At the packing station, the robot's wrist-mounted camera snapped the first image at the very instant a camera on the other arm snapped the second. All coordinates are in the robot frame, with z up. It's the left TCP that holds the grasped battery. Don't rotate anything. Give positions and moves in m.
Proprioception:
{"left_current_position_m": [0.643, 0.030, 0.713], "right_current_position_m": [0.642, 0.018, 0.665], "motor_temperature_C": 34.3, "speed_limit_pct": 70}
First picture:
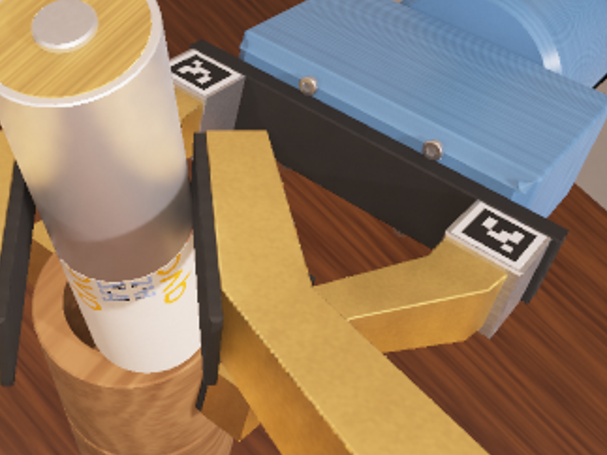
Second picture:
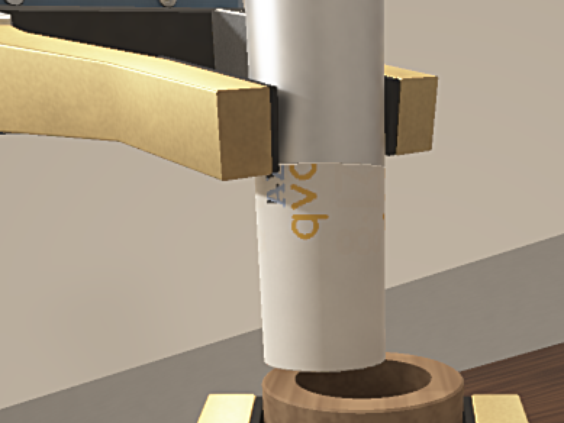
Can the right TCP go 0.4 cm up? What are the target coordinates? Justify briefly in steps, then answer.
Now at [0.642, 0.018, 0.665]
Move by [0.000, 0.000, 0.004]
x: 0.642 + 0.000 = 0.642
y: 0.018 + 0.000 = 0.018
z: 0.665 + 0.004 = 0.669
=> [0.642, 0.018, 0.669]
